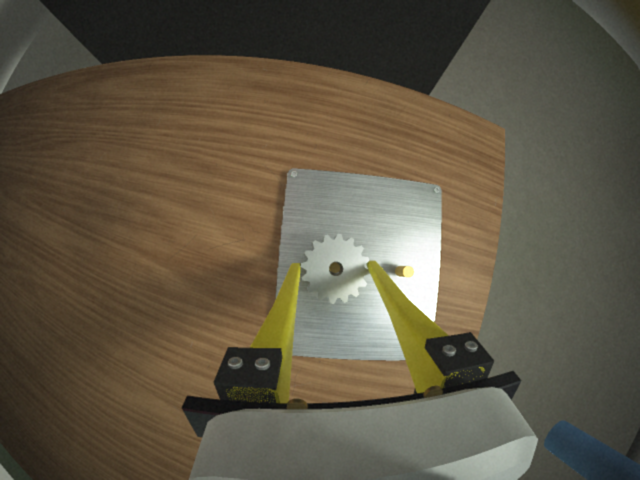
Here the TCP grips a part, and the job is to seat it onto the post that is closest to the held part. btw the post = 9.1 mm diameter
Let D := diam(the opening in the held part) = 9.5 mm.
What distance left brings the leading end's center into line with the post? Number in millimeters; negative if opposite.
-1.7
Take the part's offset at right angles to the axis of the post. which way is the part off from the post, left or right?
left
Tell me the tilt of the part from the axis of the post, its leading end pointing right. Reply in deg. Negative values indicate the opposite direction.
-5
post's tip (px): (335, 266)
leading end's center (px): (333, 268)
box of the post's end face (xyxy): [329, 259, 341, 272]
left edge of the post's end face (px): (329, 266)
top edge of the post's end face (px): (335, 259)
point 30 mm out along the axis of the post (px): (338, 266)
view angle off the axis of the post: 4 degrees
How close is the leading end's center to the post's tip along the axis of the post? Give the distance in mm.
Hard to tell when looking along the axis: probably 0 to 5 mm. A side view would help.
